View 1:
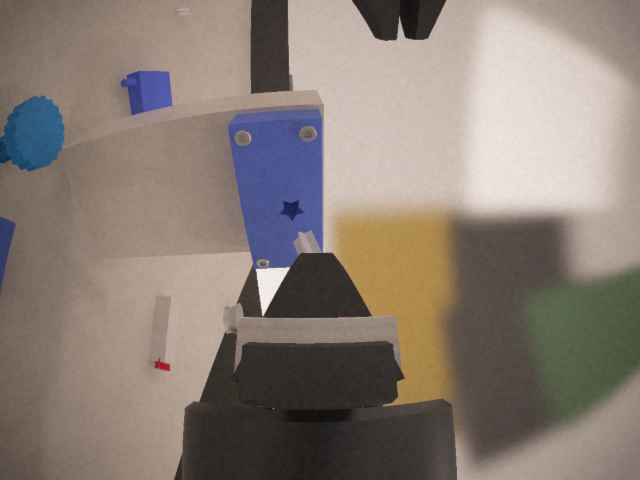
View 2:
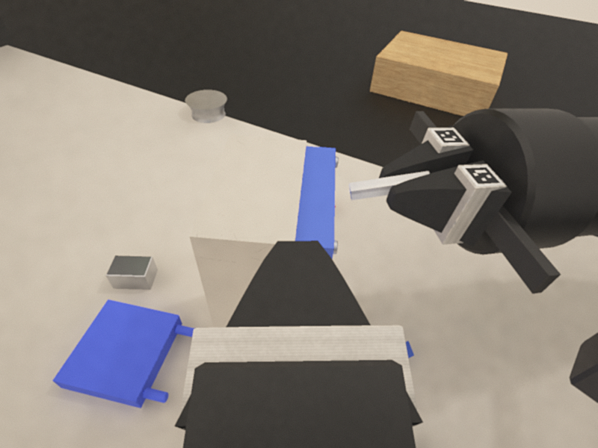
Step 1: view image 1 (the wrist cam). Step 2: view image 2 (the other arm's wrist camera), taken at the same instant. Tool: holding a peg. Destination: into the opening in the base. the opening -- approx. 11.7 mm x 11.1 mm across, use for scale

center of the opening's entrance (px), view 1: x=291, y=209
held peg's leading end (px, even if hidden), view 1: x=303, y=237
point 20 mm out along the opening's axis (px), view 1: x=291, y=238
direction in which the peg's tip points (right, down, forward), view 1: [-0.31, -0.65, 0.69]
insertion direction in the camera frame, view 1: [-0.08, -0.62, 0.78]
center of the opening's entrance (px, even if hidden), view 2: x=332, y=207
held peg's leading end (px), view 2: x=349, y=191
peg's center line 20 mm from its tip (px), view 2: x=387, y=186
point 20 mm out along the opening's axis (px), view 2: x=370, y=211
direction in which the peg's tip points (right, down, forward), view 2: [-0.98, 0.14, 0.13]
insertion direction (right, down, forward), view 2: [-1.00, -0.09, 0.02]
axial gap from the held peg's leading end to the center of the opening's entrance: 8.8 mm
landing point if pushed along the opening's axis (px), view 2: x=333, y=190
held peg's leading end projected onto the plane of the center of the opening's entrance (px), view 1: x=303, y=225
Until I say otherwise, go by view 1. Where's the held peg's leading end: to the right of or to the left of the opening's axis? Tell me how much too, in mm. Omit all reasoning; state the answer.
right, 5.0 mm
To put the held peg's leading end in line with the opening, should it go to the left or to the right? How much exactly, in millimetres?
left, 5.0 mm
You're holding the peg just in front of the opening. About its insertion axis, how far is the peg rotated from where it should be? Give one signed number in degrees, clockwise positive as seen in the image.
+8°
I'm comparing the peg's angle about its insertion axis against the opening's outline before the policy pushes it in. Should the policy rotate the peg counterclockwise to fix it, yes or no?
Yes.
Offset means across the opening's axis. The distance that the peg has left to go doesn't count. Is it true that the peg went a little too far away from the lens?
Yes
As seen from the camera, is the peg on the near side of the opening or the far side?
far
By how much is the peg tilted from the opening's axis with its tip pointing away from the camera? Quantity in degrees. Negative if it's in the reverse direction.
-4
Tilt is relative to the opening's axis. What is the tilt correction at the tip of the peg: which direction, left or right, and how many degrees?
Right, 14°
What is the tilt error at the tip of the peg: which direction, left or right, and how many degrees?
Left, 14°
